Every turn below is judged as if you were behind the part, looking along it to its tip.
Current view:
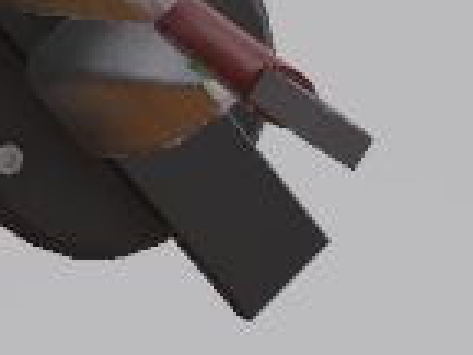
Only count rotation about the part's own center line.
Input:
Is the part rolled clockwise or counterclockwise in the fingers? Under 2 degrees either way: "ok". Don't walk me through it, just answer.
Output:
clockwise
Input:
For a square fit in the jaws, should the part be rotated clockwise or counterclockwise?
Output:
counterclockwise
